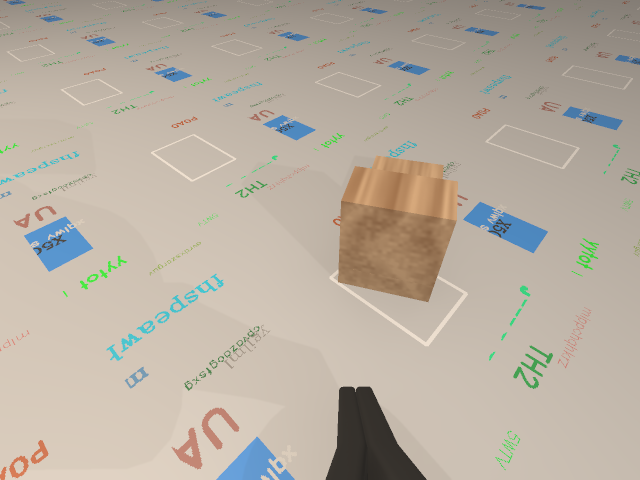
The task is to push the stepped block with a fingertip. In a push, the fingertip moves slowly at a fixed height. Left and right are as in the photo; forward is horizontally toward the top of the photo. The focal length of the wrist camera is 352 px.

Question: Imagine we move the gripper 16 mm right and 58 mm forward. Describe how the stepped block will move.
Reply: It slides along with almost no turn.
